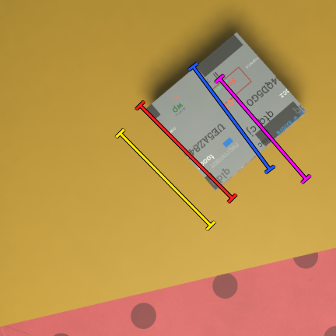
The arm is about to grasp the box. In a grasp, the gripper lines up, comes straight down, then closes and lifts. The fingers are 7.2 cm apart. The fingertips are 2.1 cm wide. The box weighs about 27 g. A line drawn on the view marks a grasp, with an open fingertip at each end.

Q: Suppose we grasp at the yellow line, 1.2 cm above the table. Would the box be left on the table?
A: Yes.
